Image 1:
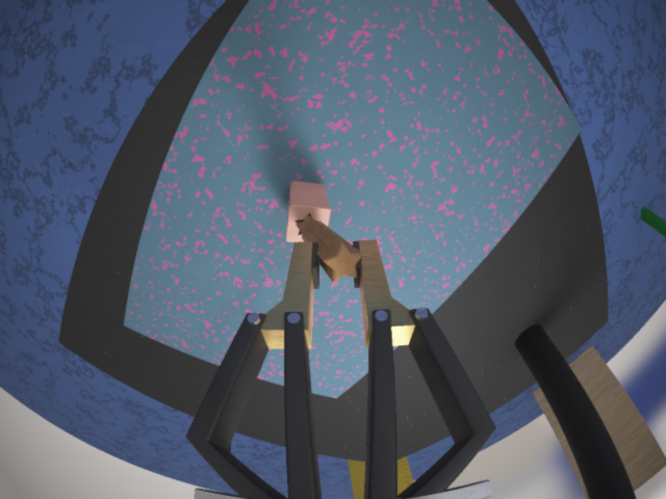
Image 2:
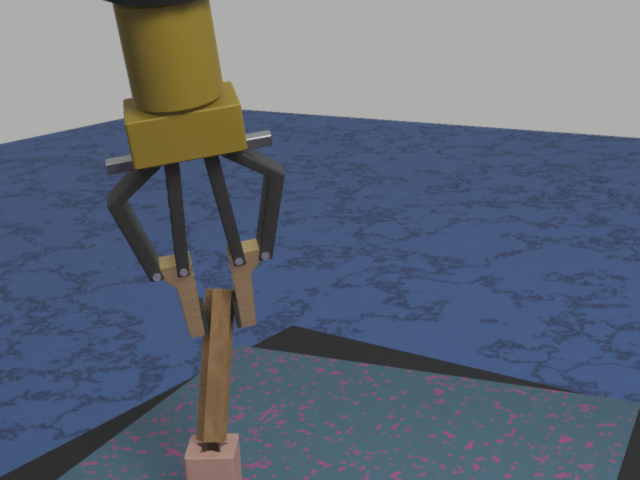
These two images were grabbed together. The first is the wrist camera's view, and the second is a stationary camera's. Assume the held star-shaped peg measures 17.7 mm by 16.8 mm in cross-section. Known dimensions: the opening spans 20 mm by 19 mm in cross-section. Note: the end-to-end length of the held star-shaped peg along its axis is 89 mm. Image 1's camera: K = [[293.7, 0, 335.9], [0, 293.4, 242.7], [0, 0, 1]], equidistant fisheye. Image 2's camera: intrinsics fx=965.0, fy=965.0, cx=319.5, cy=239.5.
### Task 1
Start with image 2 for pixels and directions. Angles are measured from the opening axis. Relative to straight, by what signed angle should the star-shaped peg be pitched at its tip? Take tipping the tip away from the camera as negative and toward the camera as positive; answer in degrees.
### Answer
-17°
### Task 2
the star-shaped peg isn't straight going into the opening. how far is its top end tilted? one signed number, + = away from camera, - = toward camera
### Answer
+17°
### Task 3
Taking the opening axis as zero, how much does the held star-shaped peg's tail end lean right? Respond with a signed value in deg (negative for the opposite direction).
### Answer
+9
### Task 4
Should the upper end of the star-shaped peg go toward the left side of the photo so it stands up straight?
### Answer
Yes
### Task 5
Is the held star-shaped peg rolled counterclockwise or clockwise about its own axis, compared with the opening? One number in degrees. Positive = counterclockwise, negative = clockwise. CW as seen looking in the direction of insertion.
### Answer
+12
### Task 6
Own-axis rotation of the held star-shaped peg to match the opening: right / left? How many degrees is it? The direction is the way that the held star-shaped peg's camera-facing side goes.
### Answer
Left, 12 degrees
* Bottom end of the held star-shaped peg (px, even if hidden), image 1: (308,226)
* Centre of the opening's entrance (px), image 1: (307,225)
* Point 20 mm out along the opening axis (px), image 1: (308,240)
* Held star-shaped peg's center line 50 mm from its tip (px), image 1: (323,242)
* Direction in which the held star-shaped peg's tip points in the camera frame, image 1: [-0.26, -0.23, 0.94]
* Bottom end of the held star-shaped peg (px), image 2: (211,441)
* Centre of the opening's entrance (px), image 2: (211,445)
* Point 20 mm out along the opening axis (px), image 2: (209,414)
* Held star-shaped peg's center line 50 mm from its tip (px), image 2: (217,355)
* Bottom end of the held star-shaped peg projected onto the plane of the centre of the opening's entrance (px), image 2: (211,445)
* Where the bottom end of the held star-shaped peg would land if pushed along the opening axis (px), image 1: (307,224)
